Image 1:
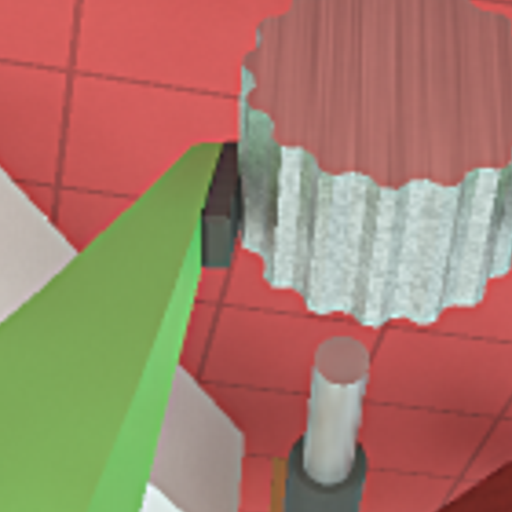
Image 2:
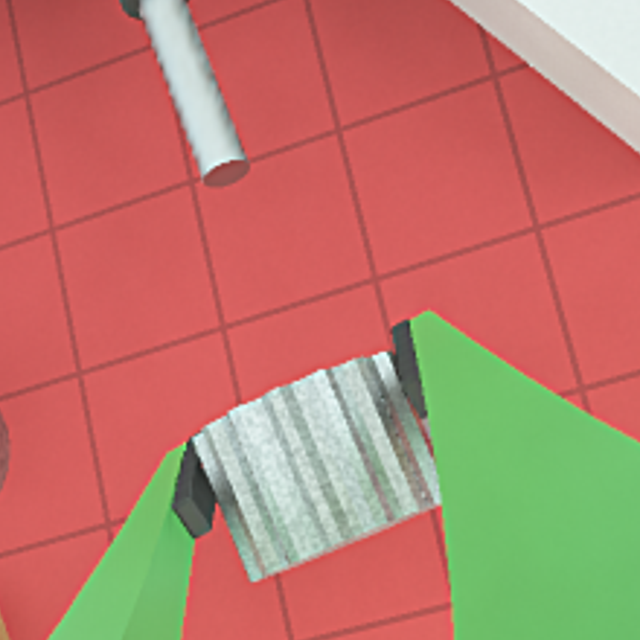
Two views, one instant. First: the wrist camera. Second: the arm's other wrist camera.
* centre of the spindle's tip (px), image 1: x=342, y=360
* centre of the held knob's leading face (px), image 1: x=379, y=215
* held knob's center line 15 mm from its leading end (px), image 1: x=395, y=94
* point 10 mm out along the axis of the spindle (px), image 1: x=349, y=312
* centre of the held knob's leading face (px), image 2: x=298, y=398
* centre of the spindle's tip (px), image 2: x=226, y=174
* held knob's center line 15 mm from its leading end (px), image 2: x=350, y=521
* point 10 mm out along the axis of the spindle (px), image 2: x=254, y=247
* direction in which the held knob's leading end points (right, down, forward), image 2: [-0.39, -0.92, 0.09]
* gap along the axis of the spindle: 29.0 mm
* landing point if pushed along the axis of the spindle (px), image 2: x=214, y=177
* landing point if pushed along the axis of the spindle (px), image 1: x=355, y=366
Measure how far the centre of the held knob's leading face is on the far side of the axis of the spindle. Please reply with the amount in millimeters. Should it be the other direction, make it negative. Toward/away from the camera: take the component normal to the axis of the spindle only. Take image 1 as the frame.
-0.5
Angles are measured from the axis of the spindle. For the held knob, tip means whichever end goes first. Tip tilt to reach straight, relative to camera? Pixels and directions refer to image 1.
9° away from the camera.
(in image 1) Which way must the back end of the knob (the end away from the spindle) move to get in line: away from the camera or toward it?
Toward it
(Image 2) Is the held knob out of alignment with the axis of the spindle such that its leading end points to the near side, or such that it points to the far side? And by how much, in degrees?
near side, 9°
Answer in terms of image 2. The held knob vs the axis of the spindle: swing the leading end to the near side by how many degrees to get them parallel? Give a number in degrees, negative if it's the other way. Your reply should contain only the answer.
-9
